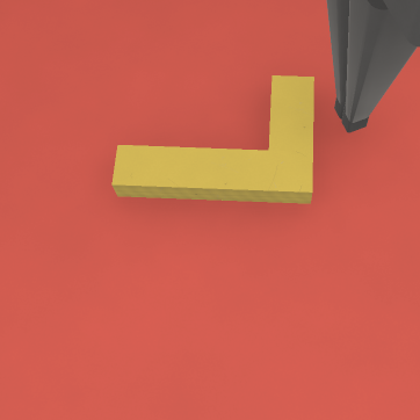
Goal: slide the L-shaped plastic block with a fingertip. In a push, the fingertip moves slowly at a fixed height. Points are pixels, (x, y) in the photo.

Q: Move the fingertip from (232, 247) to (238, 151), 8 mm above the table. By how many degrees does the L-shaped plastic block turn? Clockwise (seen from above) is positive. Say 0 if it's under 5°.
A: 0
